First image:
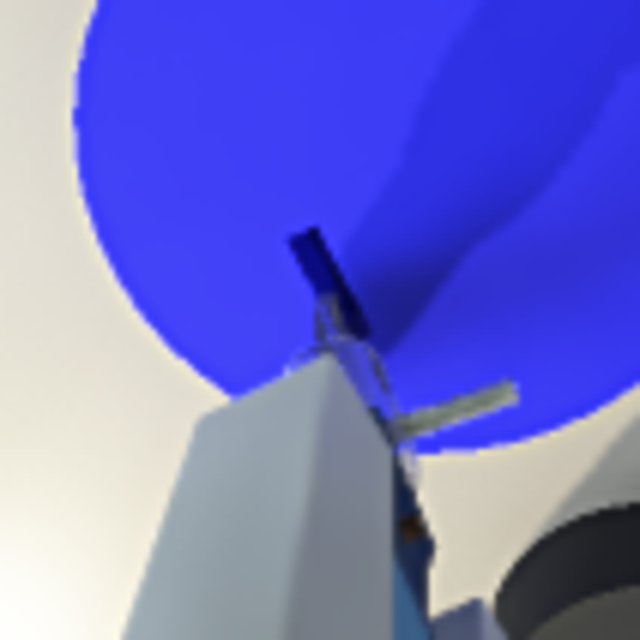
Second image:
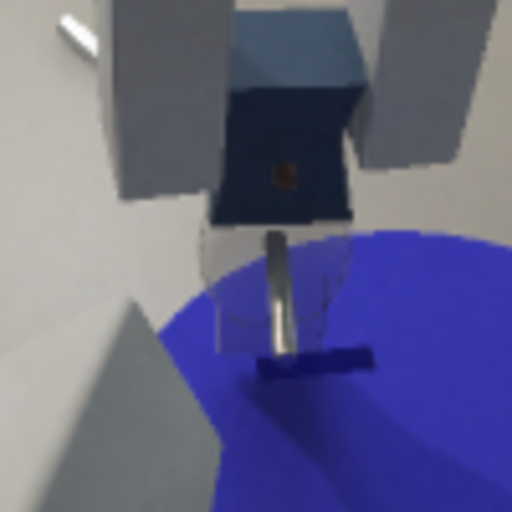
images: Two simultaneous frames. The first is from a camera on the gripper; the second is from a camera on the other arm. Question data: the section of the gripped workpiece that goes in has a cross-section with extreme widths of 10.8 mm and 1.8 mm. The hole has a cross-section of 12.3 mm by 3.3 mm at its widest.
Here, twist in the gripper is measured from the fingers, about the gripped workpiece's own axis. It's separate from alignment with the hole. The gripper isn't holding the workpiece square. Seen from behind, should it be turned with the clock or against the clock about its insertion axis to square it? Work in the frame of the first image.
It should be turned against the clock.

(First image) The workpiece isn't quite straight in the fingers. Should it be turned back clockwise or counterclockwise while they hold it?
It should be turned back counterclockwise, 9 degrees.

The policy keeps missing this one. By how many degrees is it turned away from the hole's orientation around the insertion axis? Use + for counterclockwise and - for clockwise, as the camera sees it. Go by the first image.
-5°

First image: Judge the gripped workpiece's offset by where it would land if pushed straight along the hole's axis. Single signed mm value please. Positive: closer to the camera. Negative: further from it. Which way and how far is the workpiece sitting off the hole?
-4.4

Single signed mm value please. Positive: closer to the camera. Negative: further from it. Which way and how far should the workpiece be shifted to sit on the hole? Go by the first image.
4.4

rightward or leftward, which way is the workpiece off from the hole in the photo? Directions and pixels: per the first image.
rightward

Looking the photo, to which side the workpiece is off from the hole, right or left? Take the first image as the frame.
Right
